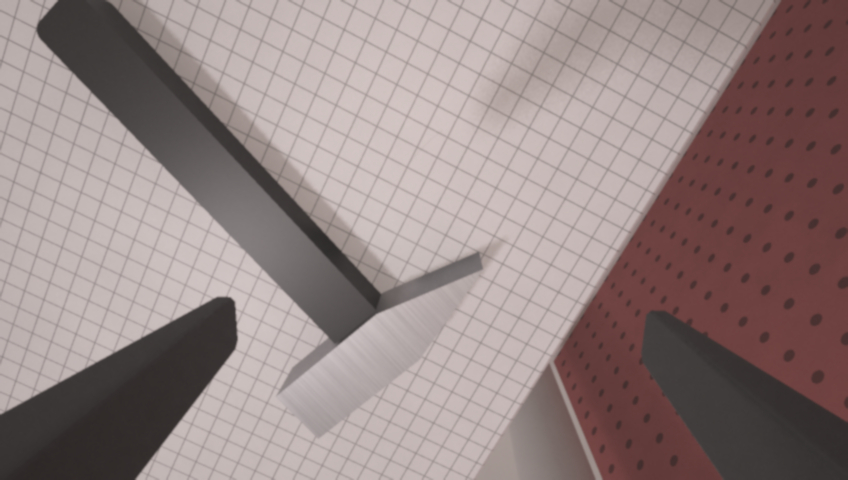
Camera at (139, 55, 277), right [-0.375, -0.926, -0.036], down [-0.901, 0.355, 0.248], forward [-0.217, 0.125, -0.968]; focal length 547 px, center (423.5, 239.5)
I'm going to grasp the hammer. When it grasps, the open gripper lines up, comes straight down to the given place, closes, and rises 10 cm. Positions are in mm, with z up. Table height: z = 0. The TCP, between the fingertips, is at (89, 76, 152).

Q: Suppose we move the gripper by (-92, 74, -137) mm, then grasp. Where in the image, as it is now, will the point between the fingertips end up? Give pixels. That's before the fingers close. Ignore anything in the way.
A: (376, 419)

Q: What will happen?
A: It slips out as the fingers close.

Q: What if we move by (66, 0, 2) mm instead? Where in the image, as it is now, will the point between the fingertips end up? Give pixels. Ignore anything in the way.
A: (324, 65)

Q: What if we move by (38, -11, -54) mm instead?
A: (426, 147)
